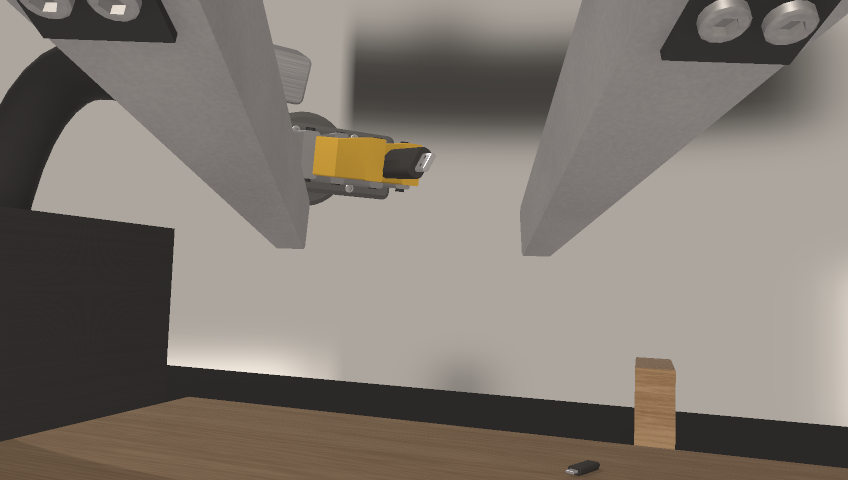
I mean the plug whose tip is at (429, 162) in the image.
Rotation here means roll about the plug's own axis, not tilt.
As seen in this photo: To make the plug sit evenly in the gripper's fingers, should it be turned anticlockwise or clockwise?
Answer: Anticlockwise
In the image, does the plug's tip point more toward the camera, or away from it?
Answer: Toward
